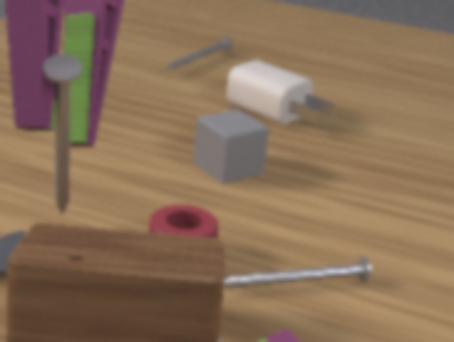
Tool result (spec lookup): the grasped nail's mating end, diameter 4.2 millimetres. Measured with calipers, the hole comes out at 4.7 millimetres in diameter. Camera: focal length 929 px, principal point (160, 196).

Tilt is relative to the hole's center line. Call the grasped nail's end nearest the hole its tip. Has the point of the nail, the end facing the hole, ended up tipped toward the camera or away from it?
Away from it
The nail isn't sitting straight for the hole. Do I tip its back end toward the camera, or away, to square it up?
Away
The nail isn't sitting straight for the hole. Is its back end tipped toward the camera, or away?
Toward
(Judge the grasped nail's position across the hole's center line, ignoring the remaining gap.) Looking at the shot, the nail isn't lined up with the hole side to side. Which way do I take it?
Right
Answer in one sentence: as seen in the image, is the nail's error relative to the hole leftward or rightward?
Its error is leftward.
